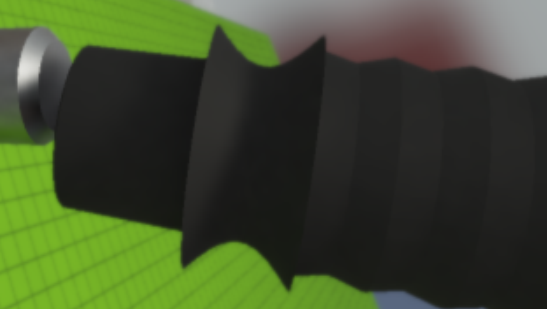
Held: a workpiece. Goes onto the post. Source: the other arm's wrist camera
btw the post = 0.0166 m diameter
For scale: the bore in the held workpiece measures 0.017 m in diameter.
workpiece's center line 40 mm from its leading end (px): [420, 180]
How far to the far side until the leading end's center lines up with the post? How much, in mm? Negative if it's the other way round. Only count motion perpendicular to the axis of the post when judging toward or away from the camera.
2
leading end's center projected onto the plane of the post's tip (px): [52, 125]
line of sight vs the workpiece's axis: 77 degrees
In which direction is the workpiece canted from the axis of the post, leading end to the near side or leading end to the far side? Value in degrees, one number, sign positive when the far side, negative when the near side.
-8
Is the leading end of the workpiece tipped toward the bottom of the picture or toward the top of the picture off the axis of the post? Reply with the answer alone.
up
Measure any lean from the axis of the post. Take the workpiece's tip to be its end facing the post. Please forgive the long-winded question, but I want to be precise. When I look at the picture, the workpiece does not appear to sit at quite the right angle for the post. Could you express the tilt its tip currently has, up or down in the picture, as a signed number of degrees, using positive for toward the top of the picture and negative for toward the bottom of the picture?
+8°
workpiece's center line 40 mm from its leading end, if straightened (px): [429, 135]
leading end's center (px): [76, 126]
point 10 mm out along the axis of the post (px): [127, 85]
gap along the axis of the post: 4 mm
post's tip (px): [57, 85]
